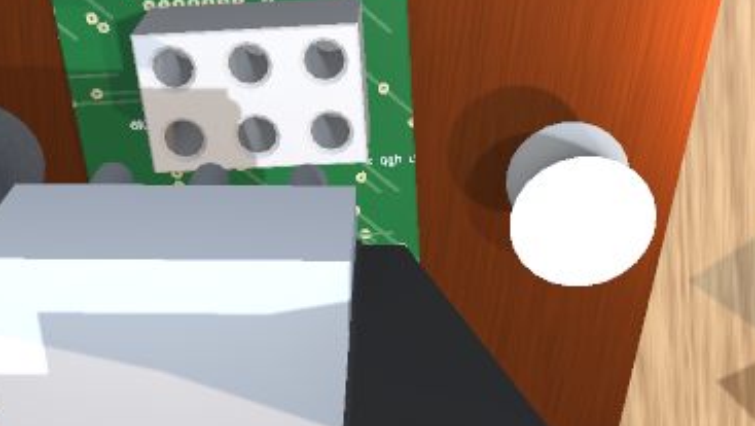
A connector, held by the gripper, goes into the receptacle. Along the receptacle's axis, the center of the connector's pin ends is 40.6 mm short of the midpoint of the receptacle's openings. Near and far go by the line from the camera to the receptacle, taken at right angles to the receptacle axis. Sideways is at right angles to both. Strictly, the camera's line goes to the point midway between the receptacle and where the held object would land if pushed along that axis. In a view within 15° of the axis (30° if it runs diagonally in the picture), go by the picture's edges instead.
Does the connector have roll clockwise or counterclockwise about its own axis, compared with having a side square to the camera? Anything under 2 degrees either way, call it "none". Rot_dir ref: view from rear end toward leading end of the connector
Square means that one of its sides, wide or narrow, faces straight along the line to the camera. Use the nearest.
counterclockwise

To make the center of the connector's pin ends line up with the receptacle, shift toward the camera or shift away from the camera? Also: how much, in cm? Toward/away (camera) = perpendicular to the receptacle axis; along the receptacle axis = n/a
toward, 0.1 cm

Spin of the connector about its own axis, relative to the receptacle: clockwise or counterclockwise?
clockwise
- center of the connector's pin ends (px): x=215, y=223
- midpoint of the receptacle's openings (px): x=252, y=101
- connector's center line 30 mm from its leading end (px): x=171, y=357
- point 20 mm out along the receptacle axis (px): x=235, y=151
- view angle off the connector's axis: 28.6 degrees
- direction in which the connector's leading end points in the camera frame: [0.01, -0.47, 0.88]
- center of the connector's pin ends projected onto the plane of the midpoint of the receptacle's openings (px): x=252, y=108
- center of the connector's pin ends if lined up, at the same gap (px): x=213, y=215
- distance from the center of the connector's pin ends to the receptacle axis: 0.1 cm
